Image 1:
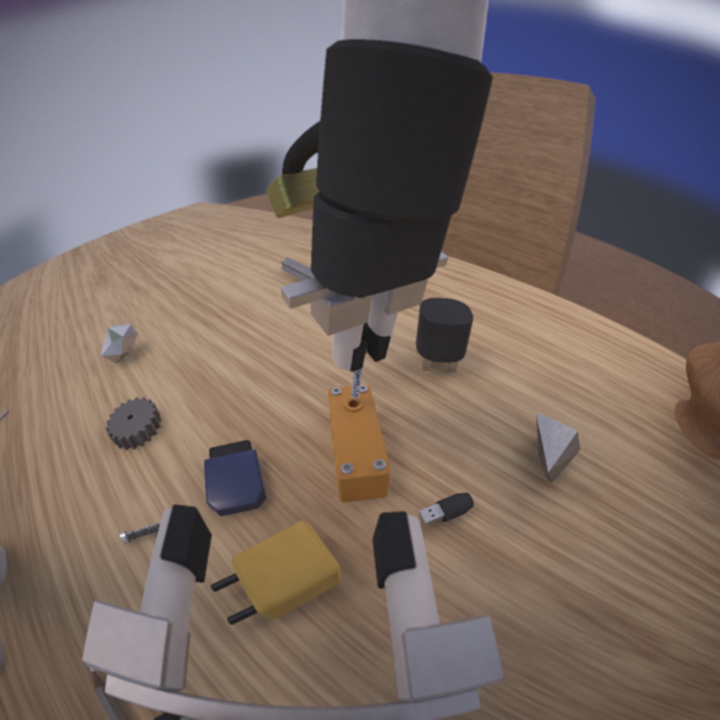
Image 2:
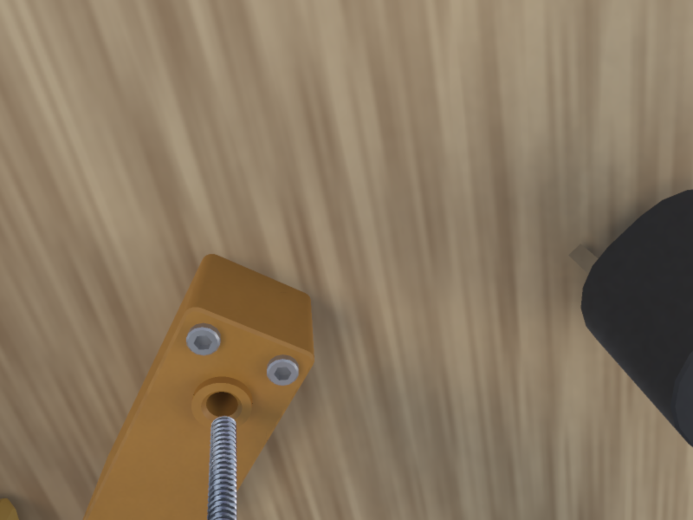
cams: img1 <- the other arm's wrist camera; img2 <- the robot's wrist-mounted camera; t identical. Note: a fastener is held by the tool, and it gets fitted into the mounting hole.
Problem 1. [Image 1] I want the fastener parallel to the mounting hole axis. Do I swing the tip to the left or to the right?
Right

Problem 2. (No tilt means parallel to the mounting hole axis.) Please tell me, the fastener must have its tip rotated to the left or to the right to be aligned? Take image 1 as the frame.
To the right.
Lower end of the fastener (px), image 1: (354, 396)
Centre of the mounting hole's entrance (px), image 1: (353, 402)
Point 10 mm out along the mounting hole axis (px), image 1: (353, 390)
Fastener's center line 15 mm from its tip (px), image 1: (357, 377)
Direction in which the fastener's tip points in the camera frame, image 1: [-0.09, 0.78, 0.61]
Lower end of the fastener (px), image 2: (223, 424)
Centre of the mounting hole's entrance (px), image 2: (221, 407)
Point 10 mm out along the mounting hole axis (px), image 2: (215, 441)
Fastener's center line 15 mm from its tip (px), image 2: (222, 485)
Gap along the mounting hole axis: 5 mm
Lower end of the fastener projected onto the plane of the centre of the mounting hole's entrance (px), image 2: (226, 407)
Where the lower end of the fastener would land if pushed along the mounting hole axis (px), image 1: (354, 402)

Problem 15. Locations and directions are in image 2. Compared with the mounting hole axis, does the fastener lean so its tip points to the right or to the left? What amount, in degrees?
Left, 6°

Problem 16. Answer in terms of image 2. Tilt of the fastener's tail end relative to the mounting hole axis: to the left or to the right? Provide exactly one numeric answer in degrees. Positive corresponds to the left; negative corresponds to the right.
-6

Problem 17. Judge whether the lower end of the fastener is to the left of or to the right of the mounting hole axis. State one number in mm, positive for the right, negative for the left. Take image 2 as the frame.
1

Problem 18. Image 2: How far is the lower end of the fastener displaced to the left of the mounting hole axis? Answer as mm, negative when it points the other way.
-1
